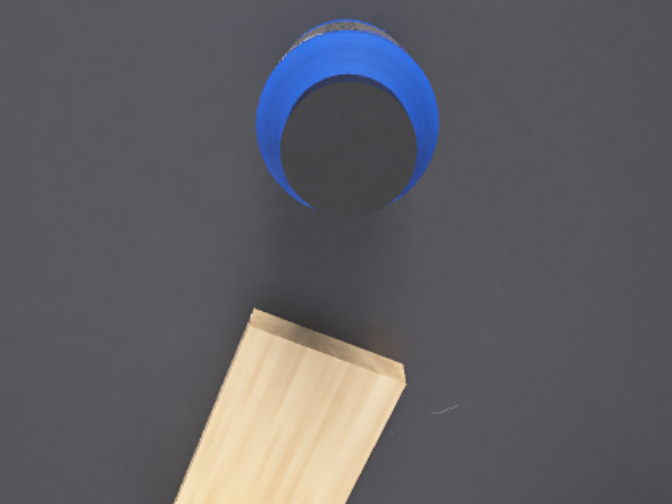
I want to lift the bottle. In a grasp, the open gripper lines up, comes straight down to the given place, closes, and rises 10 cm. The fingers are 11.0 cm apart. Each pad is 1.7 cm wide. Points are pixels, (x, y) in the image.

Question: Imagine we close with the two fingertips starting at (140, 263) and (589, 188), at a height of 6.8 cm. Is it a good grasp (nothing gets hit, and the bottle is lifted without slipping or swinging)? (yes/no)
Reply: no
